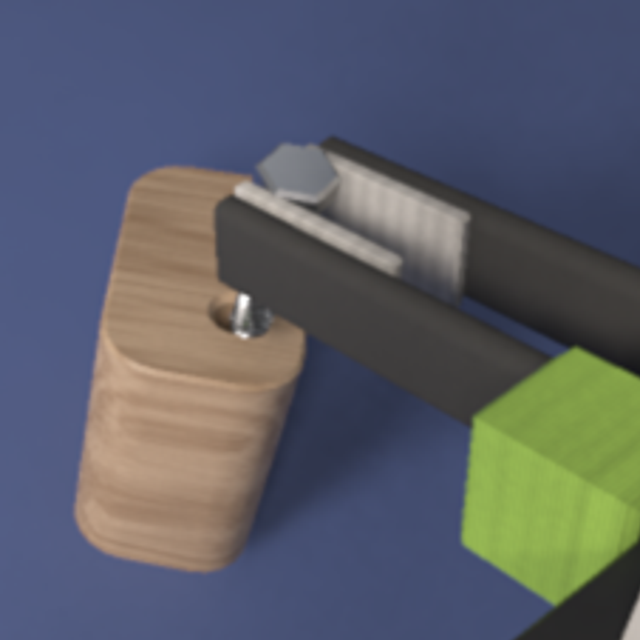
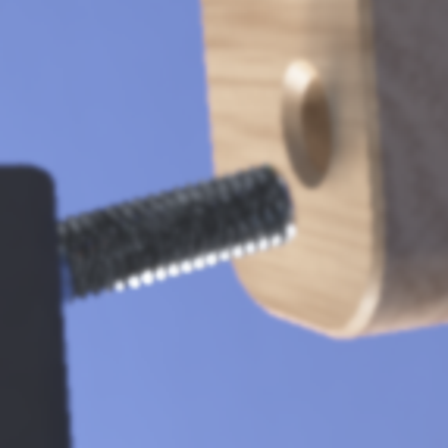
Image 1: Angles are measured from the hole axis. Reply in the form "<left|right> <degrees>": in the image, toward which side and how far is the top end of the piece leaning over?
right 2
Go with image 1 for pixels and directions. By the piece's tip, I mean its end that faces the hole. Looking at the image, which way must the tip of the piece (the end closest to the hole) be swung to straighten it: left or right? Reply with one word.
right
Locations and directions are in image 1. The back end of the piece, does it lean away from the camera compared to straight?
No
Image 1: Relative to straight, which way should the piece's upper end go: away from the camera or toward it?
Its upper end should go away from the camera.
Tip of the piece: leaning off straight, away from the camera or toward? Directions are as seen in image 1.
Away
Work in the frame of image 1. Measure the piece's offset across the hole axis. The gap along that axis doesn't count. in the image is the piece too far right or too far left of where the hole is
too far right
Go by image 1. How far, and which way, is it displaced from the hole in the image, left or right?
2.1 mm right
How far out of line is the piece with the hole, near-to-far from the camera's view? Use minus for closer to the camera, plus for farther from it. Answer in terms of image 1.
-4.7 mm
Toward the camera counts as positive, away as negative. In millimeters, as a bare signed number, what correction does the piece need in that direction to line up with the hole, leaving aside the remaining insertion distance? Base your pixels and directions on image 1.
-4.7
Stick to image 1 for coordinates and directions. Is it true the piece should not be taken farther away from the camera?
No
